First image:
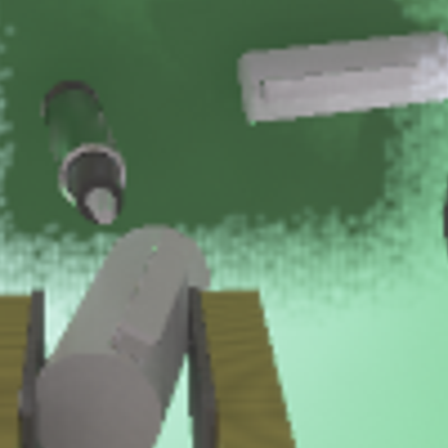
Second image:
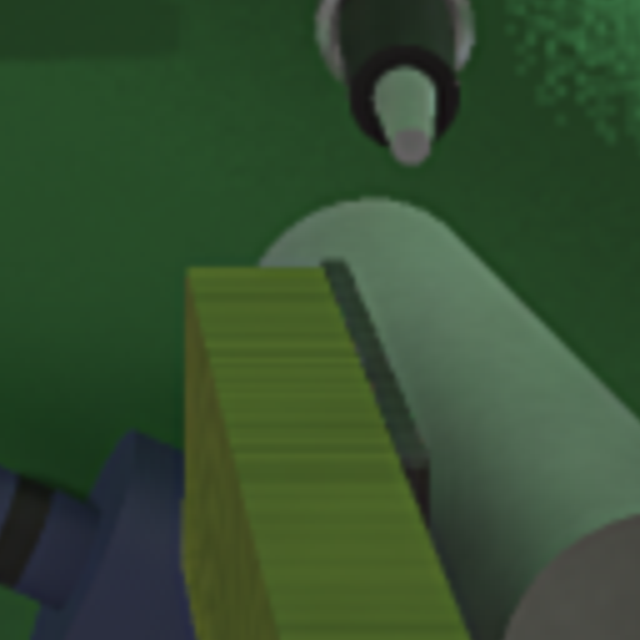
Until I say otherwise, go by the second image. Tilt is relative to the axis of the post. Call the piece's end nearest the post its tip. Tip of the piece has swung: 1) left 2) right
1
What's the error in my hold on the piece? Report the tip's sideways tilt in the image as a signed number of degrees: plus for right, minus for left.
-16°
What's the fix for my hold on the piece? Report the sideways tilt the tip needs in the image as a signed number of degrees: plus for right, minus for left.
16°
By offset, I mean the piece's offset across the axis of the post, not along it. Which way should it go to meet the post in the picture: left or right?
Right
